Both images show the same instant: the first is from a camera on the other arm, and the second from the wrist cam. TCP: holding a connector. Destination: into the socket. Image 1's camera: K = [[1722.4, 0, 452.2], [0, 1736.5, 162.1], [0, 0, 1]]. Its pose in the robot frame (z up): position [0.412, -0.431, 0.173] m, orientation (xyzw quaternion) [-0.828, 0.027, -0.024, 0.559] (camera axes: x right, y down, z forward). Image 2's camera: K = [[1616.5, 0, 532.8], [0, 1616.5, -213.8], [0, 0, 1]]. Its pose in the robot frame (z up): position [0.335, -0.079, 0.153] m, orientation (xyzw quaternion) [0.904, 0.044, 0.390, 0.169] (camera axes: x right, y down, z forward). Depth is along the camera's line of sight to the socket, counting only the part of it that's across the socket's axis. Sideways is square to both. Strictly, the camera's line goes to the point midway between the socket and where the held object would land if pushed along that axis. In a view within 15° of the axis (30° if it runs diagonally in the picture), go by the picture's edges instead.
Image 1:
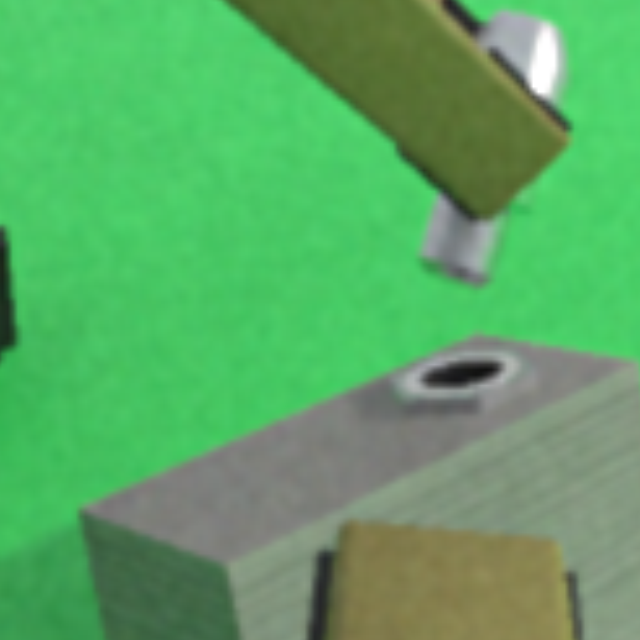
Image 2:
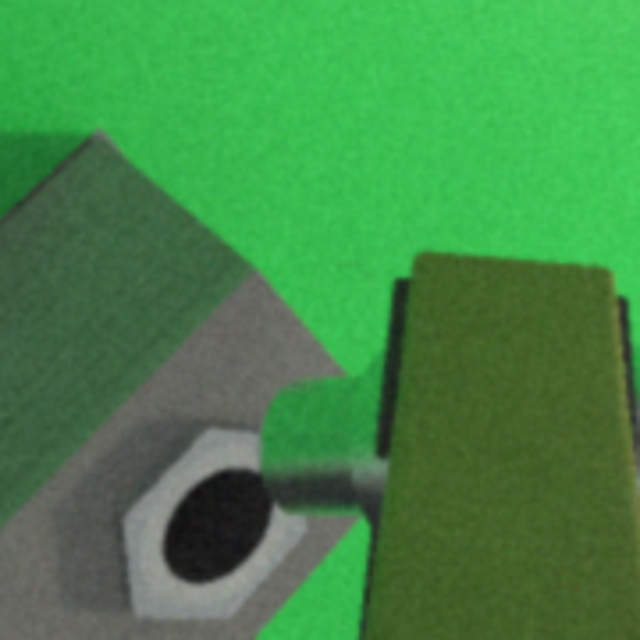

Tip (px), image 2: [283, 447]
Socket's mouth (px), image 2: [218, 525]
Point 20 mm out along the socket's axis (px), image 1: [440, 244]
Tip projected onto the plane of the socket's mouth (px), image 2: [235, 399]
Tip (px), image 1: [452, 281]
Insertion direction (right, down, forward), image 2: [-0.60, -0.16, 0.78]
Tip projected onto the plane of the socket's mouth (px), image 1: [462, 345]
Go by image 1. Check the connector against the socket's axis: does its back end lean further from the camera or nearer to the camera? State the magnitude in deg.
Further, 22.6°
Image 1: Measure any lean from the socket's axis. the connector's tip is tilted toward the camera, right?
yes
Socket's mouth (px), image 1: [461, 373]
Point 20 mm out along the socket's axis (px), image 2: [313, 633]
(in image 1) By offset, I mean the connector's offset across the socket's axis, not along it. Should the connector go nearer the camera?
Yes
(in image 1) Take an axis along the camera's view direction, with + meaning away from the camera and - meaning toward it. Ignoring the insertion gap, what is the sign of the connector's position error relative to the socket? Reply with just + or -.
+
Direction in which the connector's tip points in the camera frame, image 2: [-0.88, 0.21, 0.43]
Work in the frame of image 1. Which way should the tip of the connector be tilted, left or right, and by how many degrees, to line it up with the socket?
Right, 26.0 degrees
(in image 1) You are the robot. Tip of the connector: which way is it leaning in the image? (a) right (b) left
b
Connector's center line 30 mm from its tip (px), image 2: [550, 436]
